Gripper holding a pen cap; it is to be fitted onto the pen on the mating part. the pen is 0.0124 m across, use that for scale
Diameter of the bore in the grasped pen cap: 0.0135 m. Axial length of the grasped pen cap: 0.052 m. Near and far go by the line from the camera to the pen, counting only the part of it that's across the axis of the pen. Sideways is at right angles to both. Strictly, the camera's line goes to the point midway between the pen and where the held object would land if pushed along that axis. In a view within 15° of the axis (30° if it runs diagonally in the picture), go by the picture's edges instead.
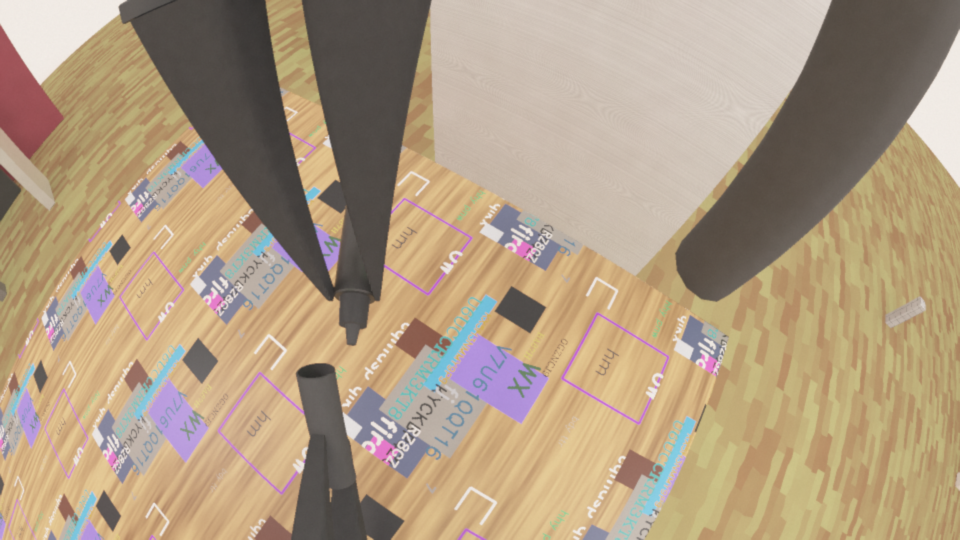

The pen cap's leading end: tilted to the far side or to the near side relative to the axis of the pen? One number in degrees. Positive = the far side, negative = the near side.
-33
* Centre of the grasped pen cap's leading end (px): (315, 370)
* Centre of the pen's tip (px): (351, 344)
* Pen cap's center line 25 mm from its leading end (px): (326, 427)
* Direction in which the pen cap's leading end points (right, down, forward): [-0.03, -0.98, -0.17]
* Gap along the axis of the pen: 11.3 mm
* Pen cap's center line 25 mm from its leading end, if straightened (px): (312, 437)
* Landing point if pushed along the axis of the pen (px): (317, 341)
